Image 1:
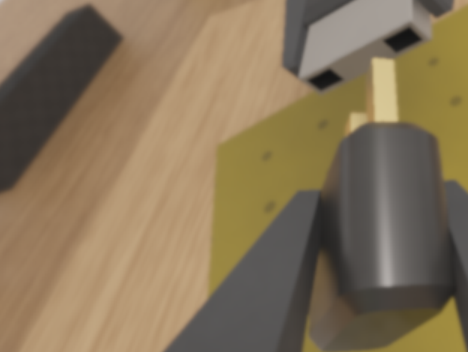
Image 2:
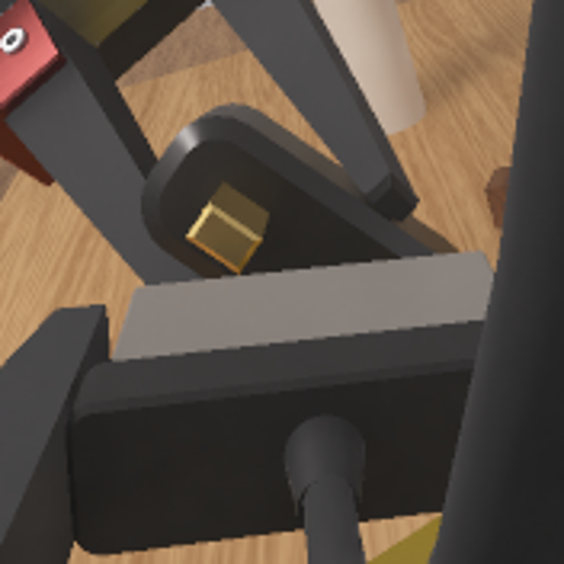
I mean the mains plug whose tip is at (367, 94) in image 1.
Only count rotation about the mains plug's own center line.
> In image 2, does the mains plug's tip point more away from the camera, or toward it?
Toward
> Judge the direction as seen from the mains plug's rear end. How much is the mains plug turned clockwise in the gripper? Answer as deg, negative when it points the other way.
13.7
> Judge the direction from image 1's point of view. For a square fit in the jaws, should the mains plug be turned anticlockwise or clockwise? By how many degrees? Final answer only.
13.7° anticlockwise
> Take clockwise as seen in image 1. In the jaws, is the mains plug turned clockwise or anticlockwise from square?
Clockwise
